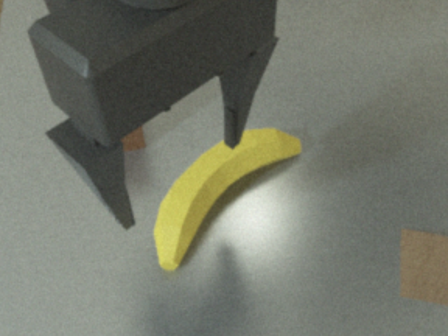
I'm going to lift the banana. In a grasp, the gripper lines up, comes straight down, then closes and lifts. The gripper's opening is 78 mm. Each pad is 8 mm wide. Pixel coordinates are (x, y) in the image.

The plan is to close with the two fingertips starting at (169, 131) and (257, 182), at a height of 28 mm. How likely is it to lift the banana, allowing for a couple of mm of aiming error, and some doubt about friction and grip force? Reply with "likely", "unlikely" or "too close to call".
too close to call
